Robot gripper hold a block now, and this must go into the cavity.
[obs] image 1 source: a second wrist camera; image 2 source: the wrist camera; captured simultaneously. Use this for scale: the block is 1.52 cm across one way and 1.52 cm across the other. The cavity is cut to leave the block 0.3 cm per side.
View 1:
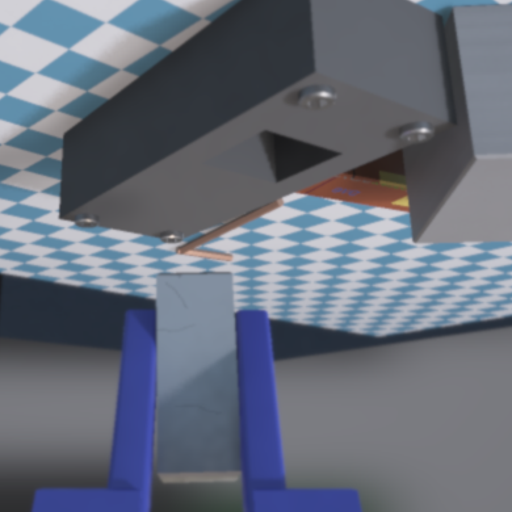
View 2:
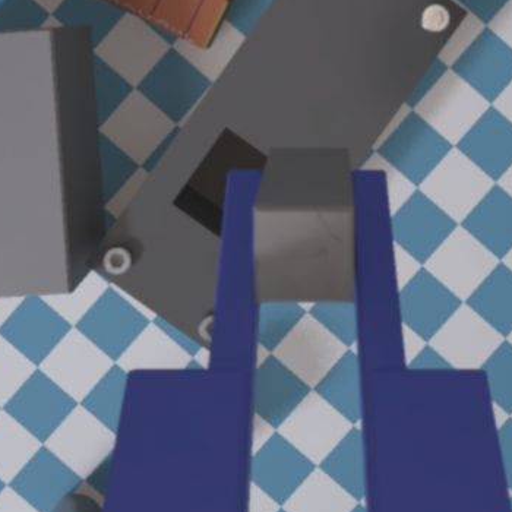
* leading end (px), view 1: (194, 282)
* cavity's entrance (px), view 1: (271, 158)
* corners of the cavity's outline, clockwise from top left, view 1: (201, 163), (265, 129), (343, 153), (276, 183)
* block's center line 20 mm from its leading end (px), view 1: (197, 379)
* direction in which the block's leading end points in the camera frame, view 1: [-0.03, -0.91, 0.42]
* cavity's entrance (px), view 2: (237, 192)
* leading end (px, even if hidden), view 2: (309, 185)
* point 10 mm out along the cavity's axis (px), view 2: (233, 202)
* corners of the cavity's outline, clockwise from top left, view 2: (225, 126), (303, 181), (248, 258), (171, 203)
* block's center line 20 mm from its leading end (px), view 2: (307, 217)
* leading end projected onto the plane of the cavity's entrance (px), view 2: (310, 162)
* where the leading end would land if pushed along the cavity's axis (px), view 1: (193, 171)
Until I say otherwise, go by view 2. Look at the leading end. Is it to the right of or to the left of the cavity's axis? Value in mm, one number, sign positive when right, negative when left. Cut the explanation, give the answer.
16
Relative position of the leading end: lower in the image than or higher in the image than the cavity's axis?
higher
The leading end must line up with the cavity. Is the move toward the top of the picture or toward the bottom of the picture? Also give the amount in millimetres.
7 mm down
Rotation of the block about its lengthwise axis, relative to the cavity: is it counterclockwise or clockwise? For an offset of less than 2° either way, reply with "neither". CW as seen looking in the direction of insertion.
counterclockwise
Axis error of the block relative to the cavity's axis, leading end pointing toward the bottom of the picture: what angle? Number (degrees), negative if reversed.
-4
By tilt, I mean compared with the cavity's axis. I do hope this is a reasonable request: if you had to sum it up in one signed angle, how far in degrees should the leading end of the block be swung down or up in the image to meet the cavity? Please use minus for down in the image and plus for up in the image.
-4°
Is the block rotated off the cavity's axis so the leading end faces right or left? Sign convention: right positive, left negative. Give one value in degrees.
1
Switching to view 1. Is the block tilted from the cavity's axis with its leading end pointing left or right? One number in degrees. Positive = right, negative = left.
-1
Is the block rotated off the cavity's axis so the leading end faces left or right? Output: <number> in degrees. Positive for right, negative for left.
-1
